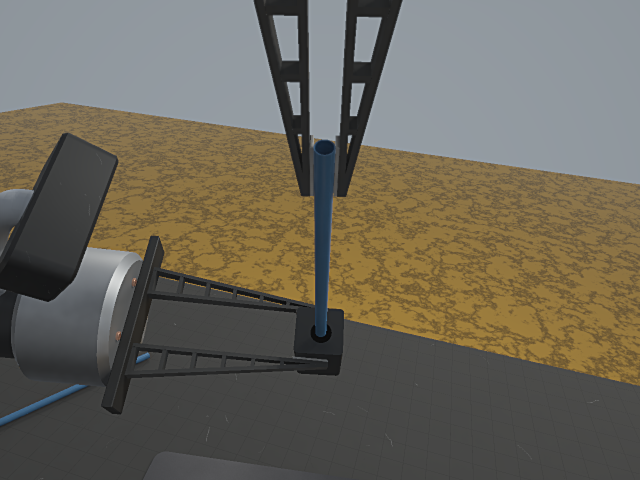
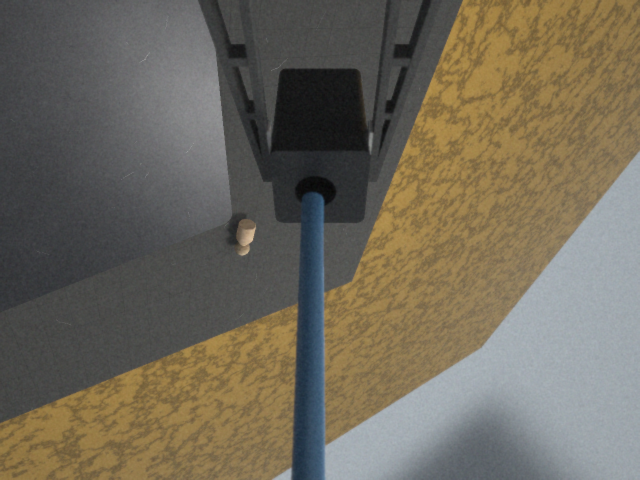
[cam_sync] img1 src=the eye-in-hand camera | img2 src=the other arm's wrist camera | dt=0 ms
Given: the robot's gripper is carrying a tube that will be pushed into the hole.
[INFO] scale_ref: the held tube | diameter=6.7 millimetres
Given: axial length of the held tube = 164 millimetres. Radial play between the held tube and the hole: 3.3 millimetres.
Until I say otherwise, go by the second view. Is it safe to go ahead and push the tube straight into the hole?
Yes. It's lined up and straight, so guide it straight in.
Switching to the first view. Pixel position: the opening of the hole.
[321, 332]
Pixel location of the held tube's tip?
[320, 331]
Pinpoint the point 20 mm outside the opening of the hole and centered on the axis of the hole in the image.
[321, 320]
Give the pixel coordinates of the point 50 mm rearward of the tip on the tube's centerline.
[321, 298]
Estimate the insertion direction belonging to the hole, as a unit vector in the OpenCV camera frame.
[0.00, 0.52, 0.86]
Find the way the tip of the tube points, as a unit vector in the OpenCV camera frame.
[-0.01, 0.52, 0.86]
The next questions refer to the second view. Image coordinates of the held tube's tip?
[312, 200]
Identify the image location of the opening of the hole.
[315, 192]
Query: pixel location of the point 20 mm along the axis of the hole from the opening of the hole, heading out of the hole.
[314, 239]
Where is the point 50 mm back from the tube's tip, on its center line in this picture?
[310, 344]
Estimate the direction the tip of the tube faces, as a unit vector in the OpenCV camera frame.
[0.00, -0.75, 0.66]
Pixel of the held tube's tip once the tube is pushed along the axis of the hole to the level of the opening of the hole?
[312, 191]
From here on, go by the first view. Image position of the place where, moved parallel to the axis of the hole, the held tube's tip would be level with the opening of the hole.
[320, 333]
